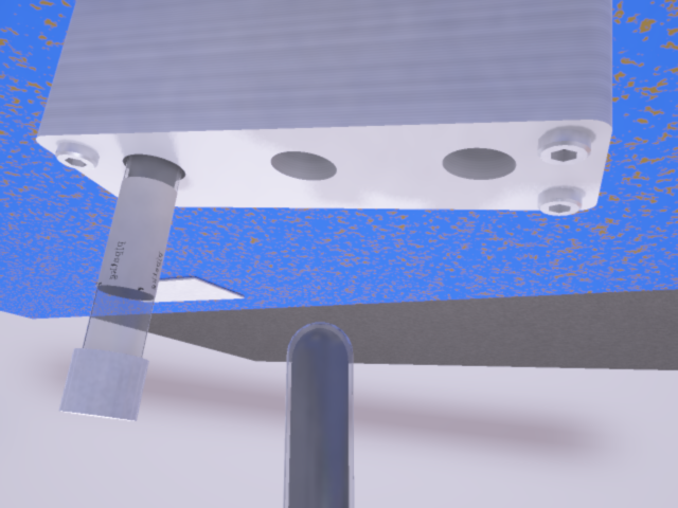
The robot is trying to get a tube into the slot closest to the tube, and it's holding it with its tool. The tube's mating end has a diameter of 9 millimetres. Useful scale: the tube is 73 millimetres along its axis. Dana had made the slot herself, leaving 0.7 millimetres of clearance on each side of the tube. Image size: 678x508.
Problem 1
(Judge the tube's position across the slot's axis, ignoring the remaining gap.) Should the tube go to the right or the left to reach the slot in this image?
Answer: The left

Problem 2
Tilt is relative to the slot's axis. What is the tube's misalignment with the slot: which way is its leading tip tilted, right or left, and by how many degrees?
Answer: Left, 7 degrees

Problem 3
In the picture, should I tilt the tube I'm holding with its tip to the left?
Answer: No

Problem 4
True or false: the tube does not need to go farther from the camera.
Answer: False
